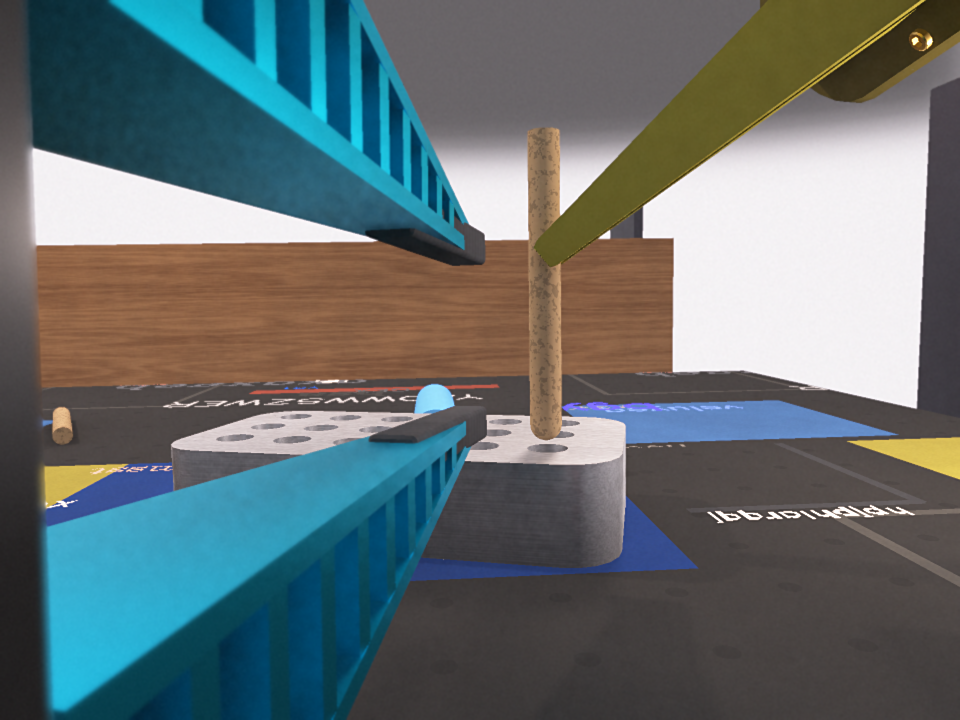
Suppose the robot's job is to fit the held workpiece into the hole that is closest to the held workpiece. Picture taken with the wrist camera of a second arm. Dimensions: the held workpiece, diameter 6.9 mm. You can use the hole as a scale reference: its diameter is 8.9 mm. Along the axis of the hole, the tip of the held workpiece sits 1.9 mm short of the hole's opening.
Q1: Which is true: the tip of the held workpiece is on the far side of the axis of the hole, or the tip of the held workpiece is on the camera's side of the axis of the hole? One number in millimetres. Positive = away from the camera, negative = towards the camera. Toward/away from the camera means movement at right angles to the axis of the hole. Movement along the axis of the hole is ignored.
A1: 0
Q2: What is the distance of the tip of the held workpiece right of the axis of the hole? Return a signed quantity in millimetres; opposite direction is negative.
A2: 0
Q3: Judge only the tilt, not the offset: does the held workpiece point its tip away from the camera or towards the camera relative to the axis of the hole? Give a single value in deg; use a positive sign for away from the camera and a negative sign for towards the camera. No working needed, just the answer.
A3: -2
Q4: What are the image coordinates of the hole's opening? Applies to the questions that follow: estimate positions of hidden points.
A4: (547, 448)
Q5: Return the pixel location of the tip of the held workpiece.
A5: (546, 439)
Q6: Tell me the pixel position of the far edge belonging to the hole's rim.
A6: (547, 443)
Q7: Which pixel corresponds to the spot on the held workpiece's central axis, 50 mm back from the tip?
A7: (544, 208)
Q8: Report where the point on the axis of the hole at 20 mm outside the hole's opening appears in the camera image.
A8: (546, 357)
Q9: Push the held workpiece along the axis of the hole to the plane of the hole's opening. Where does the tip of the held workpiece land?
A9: (546, 448)
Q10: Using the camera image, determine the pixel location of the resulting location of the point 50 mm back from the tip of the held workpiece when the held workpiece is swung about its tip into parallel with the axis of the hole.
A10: (544, 207)
